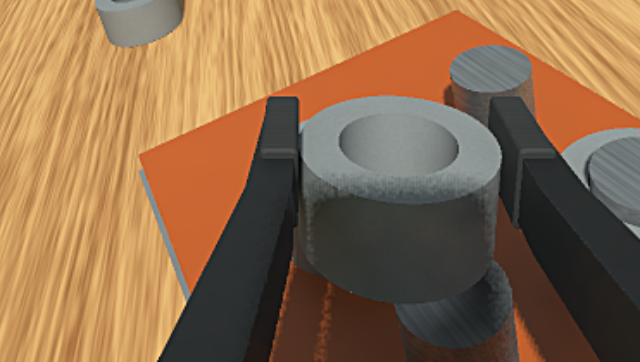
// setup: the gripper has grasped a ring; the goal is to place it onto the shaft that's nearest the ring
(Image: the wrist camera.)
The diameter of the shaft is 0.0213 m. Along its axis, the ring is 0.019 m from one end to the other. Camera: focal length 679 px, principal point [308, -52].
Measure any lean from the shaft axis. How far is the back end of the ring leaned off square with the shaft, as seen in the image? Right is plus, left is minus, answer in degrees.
11.4°
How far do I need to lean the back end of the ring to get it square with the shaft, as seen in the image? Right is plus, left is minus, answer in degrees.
-11.4°
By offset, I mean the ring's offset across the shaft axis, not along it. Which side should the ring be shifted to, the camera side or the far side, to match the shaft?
The camera side, 9.2 mm.
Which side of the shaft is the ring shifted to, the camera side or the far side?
The far side, 9.2 mm.
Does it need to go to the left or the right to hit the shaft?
right
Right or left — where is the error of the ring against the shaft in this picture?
Left
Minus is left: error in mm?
-8.3 mm
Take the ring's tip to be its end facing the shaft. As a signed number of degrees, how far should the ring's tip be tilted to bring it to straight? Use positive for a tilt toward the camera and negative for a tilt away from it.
-9.6°
